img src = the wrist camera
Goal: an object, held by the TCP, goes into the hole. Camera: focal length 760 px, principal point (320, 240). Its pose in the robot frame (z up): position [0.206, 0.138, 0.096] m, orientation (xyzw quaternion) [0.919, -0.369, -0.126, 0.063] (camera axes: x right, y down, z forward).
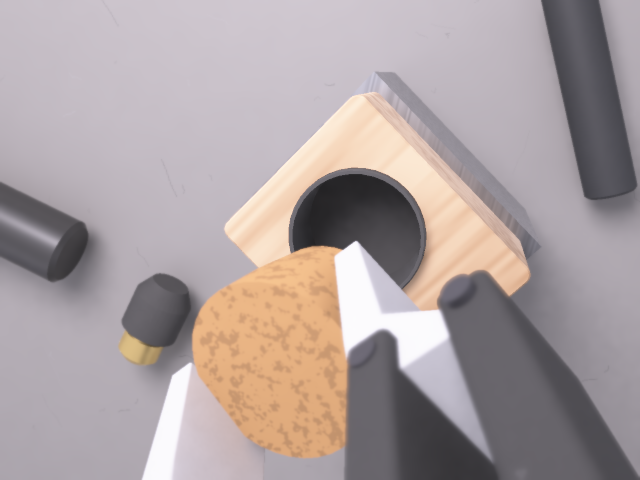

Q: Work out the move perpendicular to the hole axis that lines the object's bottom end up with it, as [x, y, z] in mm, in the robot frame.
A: [2.2, 5.4, 0.0]
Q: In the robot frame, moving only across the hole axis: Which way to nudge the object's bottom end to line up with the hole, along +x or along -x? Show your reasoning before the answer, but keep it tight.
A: Move right ≈ -2.2 mm, along [0.71, -0.71, 0.00]
Move toward the bottom of the picture ≈ -5.4 mm, along [-0.71, -0.71, 0.00]
x: -2.2 × 0.71 + -5.4 × -0.71 = 2.3 mm
Answer: +x
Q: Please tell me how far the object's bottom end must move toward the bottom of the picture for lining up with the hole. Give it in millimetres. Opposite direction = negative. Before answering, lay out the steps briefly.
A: Leading end at (332, 314), hole at (355, 238)
Gap along the axis ≈ 47.6 mm
Pushed straight in, it lands at (363, 258)
Its miss has a component of 20.1 px toward the bottom of the picture
Scale that way ≈ 3.74 px/mm
Offset = 20.1 / 3.74 = 5.4 mm
Answer: -5.4
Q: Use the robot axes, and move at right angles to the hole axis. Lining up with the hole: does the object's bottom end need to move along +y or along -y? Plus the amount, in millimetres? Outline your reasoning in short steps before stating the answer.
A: Move right ≈ -2.2 mm, along [0.71, -0.71, 0.00]
Move toward the bottom of the picture ≈ -5.4 mm, along [-0.71, -0.71, 0.00]
y: -2.2 × -0.71 + -5.4 × -0.71 = 5.4 mm
Answer: +y, 5.4 mm
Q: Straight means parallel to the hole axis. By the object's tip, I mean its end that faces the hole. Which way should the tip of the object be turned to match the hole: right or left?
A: Left
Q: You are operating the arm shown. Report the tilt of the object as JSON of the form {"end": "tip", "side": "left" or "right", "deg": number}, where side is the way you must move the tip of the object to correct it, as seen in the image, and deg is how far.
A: {"end": "tip", "side": "left", "deg": 16}
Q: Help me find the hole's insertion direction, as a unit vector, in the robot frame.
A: [0.00, 0.00, -1.00]
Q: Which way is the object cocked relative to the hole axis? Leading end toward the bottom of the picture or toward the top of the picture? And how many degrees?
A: Up, 10°
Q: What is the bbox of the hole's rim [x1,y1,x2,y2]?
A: [292, 174, 420, 300]
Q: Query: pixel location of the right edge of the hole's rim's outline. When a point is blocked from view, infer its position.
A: (420, 240)
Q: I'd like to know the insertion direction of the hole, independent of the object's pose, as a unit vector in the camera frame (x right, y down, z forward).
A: [0.19, -0.21, 0.96]
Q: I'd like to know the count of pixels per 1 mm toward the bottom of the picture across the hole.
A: 3.8
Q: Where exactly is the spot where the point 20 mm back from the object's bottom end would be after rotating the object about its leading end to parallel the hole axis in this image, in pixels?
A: (313, 348)
